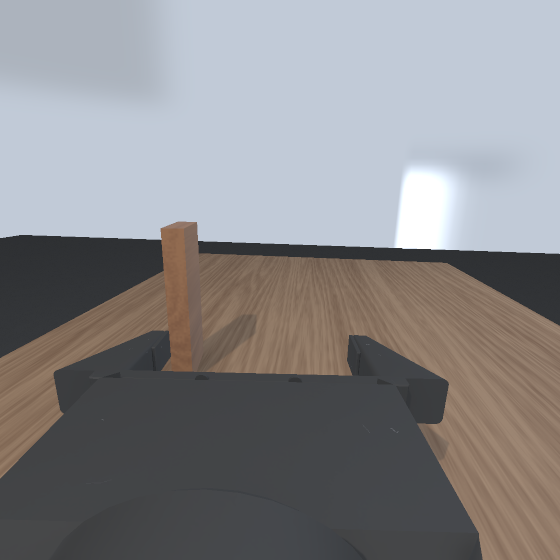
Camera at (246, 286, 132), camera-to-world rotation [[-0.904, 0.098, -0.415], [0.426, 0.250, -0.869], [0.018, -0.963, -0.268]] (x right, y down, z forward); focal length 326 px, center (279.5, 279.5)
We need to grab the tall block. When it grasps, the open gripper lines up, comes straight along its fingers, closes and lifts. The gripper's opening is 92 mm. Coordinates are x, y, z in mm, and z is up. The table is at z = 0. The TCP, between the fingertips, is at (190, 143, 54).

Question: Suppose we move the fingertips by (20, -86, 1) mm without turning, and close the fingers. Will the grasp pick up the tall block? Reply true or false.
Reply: true

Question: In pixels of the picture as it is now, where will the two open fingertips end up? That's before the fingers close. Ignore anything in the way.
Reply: (125, 297) and (253, 300)

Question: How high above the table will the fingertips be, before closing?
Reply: 54 mm

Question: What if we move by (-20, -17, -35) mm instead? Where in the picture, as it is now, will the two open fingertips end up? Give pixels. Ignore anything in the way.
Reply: (204, 378) and (353, 381)

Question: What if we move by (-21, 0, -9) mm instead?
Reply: (211, 351) and (378, 355)

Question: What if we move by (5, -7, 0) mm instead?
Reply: (159, 339) and (332, 343)

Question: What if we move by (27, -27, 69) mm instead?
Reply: (95, 205) and (279, 208)
